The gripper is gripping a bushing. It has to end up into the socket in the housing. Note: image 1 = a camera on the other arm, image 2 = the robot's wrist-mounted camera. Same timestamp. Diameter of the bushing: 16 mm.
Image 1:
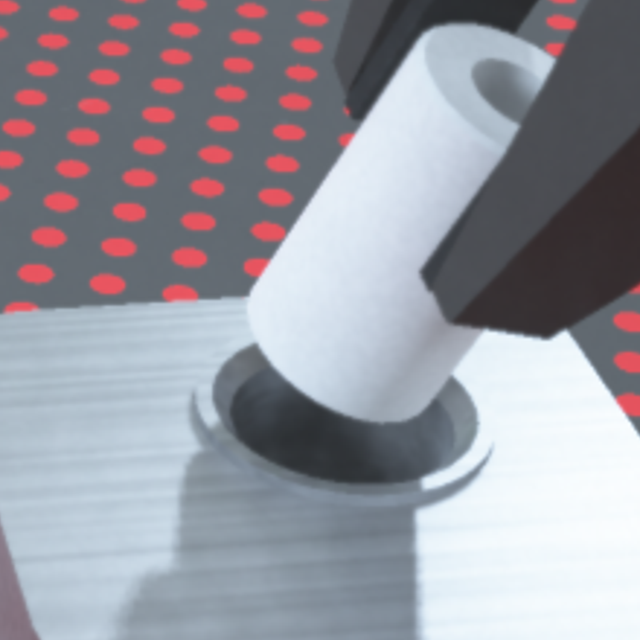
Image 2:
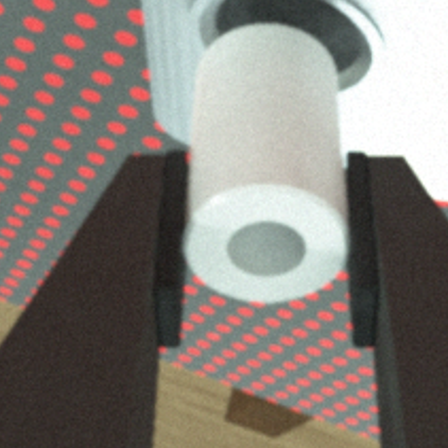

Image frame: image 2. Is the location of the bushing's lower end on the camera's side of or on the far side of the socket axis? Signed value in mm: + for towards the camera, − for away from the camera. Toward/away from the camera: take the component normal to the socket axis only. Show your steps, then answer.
Image 2: leading end at [266, 81], socket at [285, 44]
Image 1: leading end at [341, 344], socket at [344, 404]
Let g be the gap along the axis, d the offset away from image 2's camera, and s the offset to the right in image 2
s ≈ -0.9 mm
In image 2 it looks 4.6 mm out along the axis: 0.81 g + 0.58 d = 4.6
In image 1 it looks -1.0 mm across the axis (right is positive): -0.96 d + 0.27 s = -1.0
Solving: g = 5.1 mm, d = 0.8 mm
Answer: -0.8

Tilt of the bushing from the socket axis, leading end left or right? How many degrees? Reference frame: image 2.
left, 10°

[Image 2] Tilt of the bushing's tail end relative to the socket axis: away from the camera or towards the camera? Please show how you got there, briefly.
If it were straight, the bushing would be seen about 57° from end-on
It's seen about 38° from end-on
Its tail end leans 57 - 38 = 19° towards the camera, so its leading end points away from the camera
Answer: towards

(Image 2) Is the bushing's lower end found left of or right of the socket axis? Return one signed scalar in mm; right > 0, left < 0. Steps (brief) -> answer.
Leading end at [266, 81], socket at [285, 44]
Gap along the axis ≈ 5.1 mm
Pushed straight in, it lands at [276, 46]
Its miss has a component of 7.9 px left
Scale that way ≈ 8.68 px/mm
Offset = 7.9 / 8.68 = 0.9 mm
Answer: -0.9
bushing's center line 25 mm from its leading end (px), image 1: [511, 106]
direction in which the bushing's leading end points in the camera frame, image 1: [-0.35, 0.68, 0.64]
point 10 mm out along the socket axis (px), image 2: [265, 116]
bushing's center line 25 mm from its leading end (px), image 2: [266, 240]
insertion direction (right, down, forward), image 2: [0.22, -0.81, 0.54]
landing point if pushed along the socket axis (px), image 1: [332, 397]
